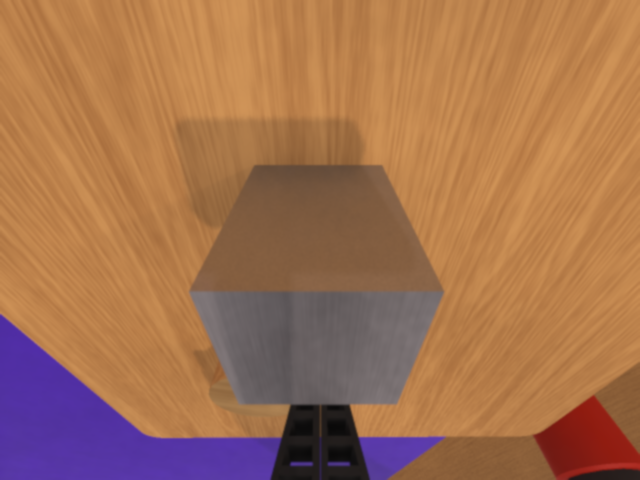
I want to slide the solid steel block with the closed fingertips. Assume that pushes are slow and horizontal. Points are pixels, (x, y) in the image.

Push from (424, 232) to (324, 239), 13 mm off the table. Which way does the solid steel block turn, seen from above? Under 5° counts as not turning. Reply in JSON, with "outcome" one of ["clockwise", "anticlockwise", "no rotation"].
{"outcome": "no rotation"}
